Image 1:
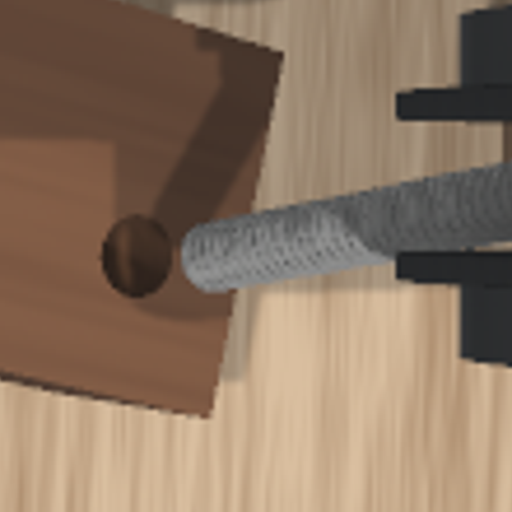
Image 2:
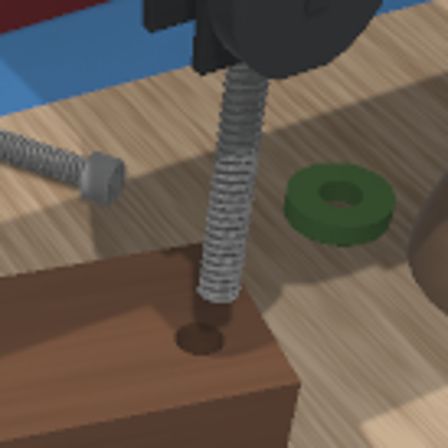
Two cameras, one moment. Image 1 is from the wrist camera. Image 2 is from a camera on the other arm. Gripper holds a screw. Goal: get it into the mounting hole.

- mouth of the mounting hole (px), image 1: (137, 256)
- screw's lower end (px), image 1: (206, 258)
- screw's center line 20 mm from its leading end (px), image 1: (373, 227)
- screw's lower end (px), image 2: (218, 293)
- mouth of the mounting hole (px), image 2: (199, 339)
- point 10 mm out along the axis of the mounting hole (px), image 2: (206, 283)
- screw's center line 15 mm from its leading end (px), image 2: (231, 191)
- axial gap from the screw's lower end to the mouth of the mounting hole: 7.3 mm
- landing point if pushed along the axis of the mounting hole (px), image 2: (212, 333)
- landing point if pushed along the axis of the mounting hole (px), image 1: (160, 255)

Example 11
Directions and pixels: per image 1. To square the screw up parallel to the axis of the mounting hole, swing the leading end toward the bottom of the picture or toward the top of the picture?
up

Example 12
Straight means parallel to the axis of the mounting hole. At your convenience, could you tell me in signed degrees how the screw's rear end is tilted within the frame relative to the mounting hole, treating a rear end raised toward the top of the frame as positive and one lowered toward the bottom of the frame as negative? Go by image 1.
+9°

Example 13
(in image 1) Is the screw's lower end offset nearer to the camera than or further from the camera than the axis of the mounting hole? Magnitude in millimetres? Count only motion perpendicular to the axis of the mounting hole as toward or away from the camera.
2.3 mm further

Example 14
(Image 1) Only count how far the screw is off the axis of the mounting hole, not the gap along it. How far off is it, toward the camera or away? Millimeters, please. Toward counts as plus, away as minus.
-2.3 mm

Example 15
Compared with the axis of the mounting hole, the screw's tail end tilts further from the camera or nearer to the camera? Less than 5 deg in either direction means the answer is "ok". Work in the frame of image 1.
further

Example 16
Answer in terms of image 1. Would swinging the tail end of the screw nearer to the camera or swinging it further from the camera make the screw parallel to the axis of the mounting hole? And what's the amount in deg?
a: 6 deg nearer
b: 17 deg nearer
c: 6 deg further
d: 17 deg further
a

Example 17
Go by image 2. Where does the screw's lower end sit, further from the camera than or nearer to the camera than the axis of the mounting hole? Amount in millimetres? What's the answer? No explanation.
1.5 mm further
